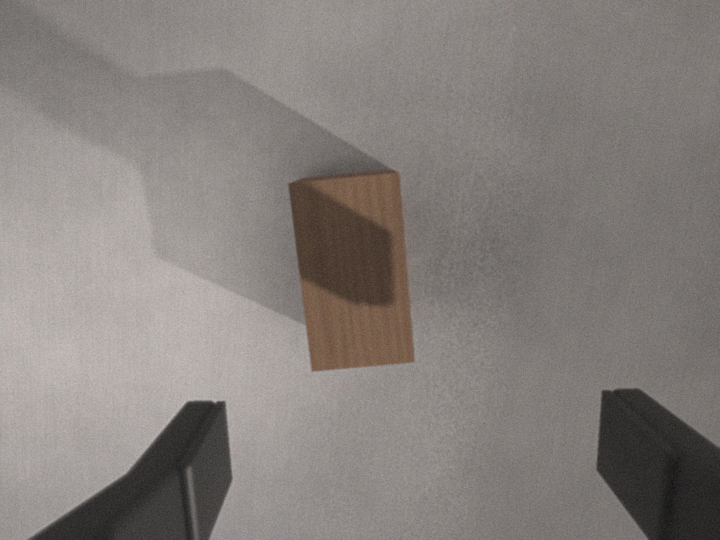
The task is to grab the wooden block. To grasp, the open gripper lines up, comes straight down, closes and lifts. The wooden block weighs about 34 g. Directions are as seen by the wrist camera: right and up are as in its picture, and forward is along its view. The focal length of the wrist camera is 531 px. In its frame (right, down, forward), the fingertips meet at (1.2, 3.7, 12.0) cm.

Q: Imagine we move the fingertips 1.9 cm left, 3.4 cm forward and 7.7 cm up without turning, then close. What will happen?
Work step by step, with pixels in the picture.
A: Open fingertips: (192, 136) and (479, 127)
Their height above the table: 2.0 cm
Way in: clear.
Between the pads: nothing. They close 0.2 cm to the side of it.
Answer: The fingers miss it, and close on air.

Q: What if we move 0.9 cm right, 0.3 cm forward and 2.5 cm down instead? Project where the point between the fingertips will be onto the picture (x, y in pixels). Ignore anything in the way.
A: (451, 537)

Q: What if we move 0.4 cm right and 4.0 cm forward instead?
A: (414, 394)

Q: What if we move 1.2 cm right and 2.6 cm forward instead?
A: (448, 405)

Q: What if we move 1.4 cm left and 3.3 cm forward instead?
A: (354, 398)
